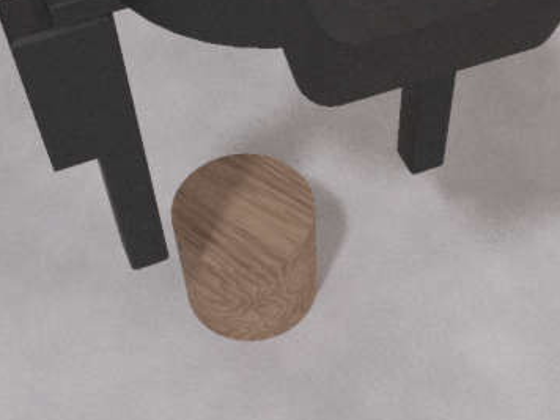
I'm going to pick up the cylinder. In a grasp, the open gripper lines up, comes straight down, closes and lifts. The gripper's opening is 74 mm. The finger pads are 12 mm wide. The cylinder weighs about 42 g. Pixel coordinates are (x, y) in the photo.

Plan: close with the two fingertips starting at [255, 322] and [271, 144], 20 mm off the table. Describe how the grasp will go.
It's held firmly, and lifts cleanly.
